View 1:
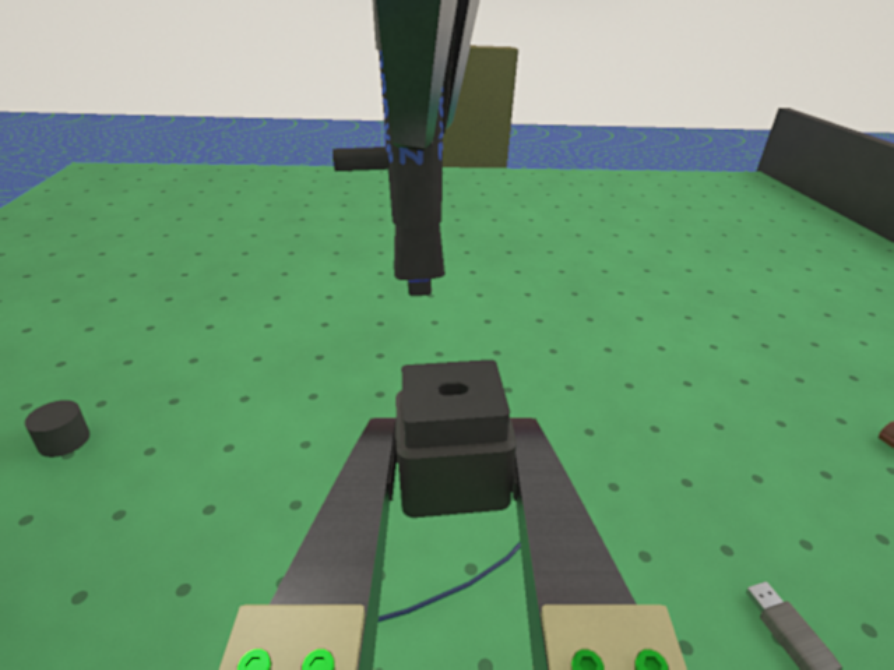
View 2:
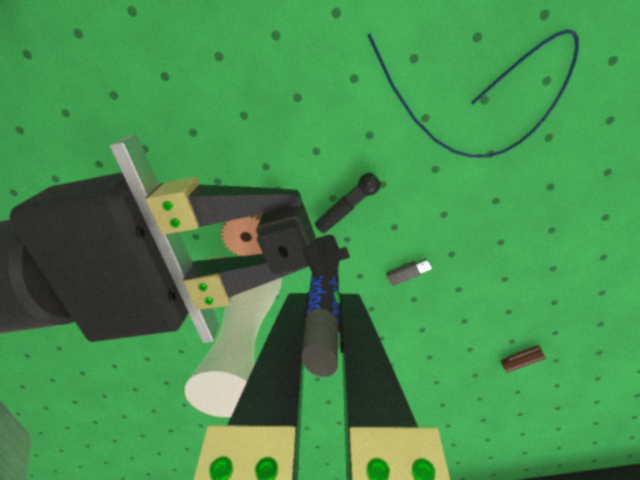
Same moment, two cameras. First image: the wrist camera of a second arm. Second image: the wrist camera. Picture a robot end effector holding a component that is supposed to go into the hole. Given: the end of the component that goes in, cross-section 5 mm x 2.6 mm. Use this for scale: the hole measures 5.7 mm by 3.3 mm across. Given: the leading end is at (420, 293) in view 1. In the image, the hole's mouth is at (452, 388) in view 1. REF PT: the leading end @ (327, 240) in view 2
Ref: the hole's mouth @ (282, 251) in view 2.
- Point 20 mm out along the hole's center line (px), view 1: (452, 293)
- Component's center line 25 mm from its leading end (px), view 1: (415, 172)
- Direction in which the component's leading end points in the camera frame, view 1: [0.00, 0.84, 0.54]
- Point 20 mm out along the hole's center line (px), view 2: (275, 281)
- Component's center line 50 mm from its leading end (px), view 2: (321, 337)
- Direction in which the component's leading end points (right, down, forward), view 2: [0.04, -0.48, 0.88]
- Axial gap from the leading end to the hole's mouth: 8.6 mm
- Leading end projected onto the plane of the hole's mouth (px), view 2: (328, 229)
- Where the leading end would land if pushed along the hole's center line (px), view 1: (421, 328)
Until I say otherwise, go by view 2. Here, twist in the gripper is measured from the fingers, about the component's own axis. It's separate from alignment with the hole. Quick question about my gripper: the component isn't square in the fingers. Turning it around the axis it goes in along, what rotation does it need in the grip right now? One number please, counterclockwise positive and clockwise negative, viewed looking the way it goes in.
-20°
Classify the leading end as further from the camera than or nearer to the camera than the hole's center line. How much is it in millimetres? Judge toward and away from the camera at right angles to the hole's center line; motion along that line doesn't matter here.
Nearer, 13.5 mm
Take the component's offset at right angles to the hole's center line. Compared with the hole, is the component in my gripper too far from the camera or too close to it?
It's too close to the camera.
